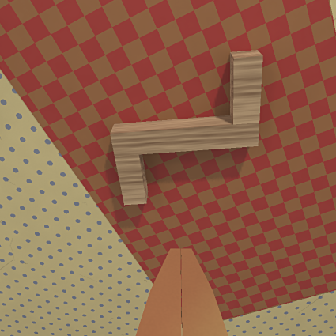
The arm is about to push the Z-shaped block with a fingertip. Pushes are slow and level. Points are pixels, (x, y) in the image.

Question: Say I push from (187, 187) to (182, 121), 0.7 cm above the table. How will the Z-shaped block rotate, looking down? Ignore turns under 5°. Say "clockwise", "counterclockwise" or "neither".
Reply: neither
